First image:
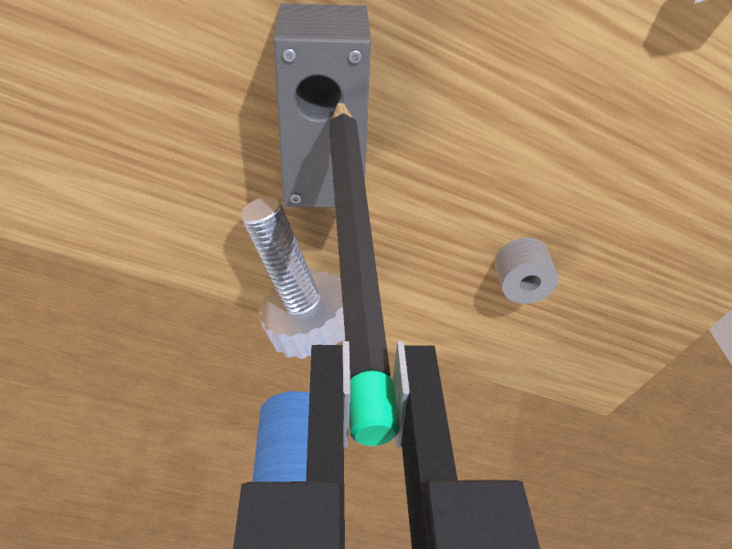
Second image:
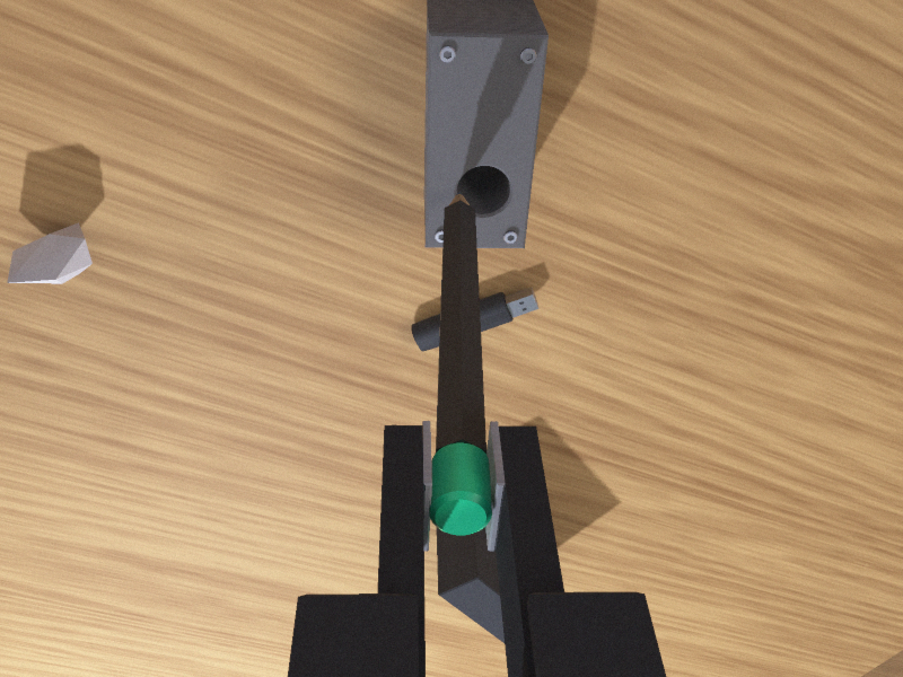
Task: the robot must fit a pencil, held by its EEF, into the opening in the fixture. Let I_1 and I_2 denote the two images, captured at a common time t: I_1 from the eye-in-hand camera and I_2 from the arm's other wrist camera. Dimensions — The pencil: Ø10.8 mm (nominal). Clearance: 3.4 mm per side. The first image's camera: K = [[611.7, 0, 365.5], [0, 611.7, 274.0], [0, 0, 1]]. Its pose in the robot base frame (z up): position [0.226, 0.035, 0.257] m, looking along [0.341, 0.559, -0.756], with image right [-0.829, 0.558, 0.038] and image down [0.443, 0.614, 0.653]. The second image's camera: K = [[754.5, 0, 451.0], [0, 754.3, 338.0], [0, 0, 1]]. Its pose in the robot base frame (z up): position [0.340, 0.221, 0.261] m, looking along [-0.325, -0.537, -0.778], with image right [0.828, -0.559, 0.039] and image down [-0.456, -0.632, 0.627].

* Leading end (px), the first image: (340, 100)
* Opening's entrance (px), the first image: (318, 98)
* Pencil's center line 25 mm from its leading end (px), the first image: (344, 137)
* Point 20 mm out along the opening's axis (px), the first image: (317, 123)
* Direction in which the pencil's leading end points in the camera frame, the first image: [-0.08, -0.72, 0.69]
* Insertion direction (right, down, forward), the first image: [-0.04, -0.65, 0.76]
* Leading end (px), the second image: (459, 193)
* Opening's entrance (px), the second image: (483, 191)
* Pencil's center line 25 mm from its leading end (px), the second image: (459, 226)
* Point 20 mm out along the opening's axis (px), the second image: (488, 222)
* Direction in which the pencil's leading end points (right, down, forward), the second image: [0.01, -0.56, 0.83]
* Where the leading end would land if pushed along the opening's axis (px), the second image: (459, 191)
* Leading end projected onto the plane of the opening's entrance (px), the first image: (340, 99)
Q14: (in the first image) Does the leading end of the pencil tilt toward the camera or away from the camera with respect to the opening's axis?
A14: Toward
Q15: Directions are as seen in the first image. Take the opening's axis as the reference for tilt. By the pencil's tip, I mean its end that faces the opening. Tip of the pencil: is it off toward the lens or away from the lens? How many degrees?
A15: Toward the lens, 4.9°
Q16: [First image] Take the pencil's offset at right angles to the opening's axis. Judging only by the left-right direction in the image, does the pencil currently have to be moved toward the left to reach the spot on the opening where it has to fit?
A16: Yes
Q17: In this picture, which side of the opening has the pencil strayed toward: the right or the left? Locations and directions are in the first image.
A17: It has strayed toward the right.
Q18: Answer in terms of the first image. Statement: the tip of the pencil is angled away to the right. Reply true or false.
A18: false
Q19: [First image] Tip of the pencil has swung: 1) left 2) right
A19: 1
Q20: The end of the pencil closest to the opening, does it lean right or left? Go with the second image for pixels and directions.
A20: It leans right.
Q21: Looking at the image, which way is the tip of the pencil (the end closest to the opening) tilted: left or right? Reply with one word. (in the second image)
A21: right
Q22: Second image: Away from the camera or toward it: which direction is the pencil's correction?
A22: Away from the camera.
